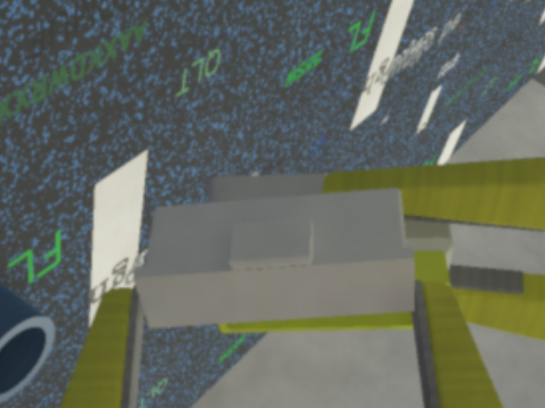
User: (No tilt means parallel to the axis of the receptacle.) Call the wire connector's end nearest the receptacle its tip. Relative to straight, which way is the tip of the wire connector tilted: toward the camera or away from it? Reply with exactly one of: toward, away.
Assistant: away
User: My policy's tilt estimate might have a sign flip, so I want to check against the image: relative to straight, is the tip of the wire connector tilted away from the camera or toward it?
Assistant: The tip is tilted away from the camera.
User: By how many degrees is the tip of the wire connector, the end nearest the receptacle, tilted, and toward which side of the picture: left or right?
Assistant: 2° to the right
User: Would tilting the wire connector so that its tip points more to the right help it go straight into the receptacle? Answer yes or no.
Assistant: no
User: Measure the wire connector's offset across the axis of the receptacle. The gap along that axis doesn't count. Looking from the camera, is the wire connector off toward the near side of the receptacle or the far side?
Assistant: Near side
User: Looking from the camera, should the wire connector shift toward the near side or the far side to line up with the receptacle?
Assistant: Far side
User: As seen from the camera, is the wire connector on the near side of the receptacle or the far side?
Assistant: near
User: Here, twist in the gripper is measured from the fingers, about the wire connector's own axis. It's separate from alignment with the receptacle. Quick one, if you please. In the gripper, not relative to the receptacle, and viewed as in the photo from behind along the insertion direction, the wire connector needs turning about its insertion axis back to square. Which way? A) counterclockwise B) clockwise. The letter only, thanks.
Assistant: B
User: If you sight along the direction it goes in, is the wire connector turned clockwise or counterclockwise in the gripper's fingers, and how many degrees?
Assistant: Counterclockwise, 6 degrees
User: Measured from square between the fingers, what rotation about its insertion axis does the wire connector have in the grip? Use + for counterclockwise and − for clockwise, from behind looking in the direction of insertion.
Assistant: 6°
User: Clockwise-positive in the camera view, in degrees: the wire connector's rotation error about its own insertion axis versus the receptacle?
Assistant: -6°
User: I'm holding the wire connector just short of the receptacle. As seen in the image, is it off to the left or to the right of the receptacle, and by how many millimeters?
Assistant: To the left, 7 mm
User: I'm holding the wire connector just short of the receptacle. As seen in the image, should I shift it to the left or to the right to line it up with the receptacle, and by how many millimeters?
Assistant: To the right, 7 mm
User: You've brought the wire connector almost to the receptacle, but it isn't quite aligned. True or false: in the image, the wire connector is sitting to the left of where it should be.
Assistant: True
